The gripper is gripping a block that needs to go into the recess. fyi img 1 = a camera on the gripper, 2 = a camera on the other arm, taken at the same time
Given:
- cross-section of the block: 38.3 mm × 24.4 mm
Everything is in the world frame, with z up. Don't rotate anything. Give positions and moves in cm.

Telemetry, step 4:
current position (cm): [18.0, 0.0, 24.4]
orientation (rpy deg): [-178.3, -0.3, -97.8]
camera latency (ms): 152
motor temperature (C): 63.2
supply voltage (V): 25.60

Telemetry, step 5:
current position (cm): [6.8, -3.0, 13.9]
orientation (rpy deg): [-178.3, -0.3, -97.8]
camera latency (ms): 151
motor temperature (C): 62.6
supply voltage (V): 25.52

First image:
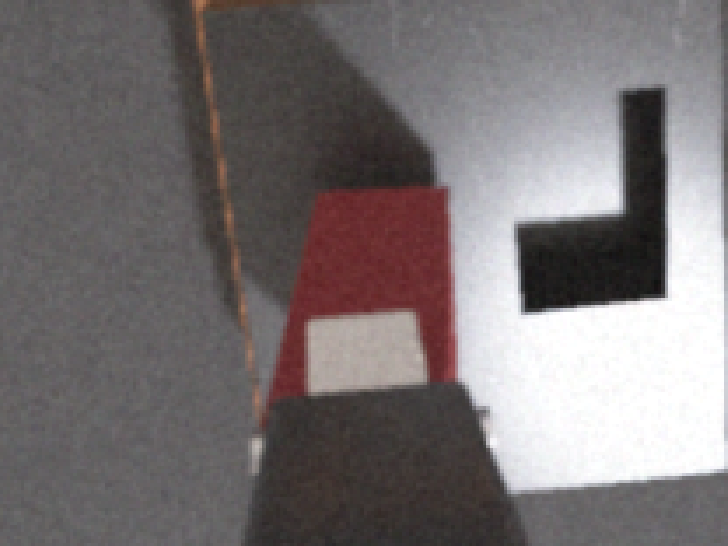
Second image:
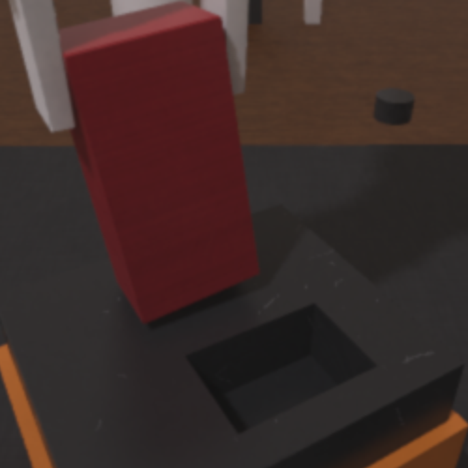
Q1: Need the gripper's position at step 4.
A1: [18.0, 0.0, 24.4]

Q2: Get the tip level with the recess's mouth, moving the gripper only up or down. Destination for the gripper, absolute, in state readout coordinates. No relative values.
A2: [6.8, -3.0, 13.4]

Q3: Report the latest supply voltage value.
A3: 25.52 V
